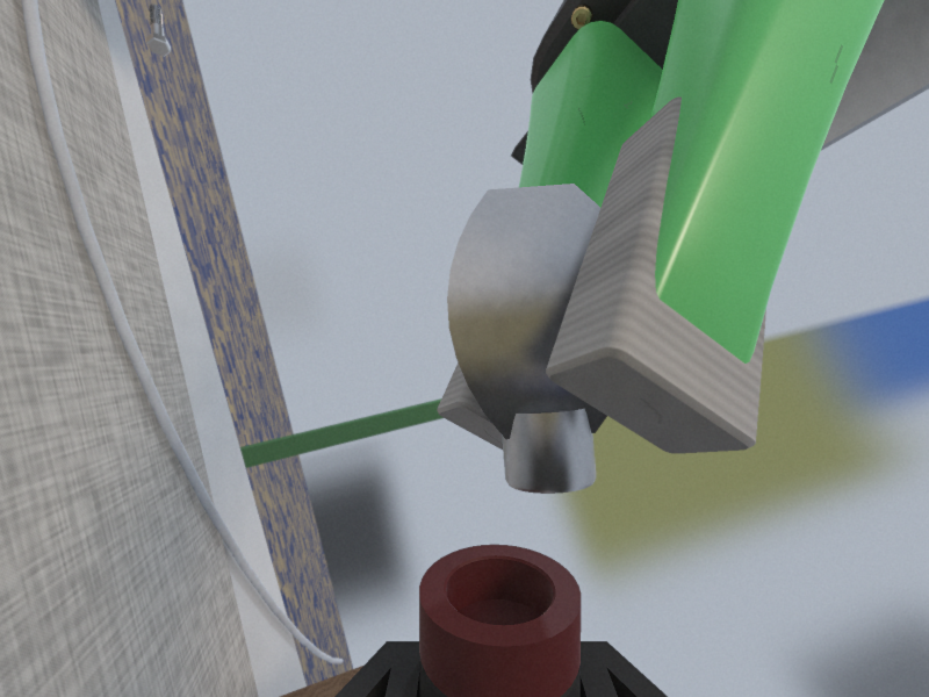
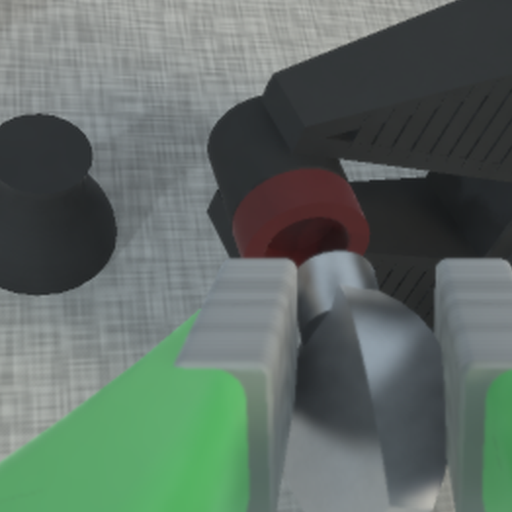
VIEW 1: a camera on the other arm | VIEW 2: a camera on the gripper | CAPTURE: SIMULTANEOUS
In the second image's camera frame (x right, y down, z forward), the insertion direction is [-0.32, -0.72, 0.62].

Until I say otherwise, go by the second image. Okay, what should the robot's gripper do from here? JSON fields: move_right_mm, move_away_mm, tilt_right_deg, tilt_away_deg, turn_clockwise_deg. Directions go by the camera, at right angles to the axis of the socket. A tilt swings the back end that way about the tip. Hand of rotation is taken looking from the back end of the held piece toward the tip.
{"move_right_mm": -1.7, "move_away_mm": 6.7, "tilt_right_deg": 7, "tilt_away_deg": 1, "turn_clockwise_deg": 0}
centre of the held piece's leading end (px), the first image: (550, 480)
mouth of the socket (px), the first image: (499, 585)
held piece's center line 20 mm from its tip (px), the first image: (537, 314)
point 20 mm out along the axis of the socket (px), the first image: (500, 413)
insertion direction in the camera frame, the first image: [0.00, 1.00, 0.06]
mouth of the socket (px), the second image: (307, 249)
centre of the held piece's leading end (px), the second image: (332, 277)
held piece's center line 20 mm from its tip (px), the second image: (362, 411)
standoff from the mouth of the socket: 11 mm
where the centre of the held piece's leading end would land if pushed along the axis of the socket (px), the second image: (307, 215)
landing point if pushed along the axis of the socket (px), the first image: (549, 571)
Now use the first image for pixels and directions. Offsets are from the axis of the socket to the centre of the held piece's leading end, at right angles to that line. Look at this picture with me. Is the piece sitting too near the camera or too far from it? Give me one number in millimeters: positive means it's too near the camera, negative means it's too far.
-4 mm
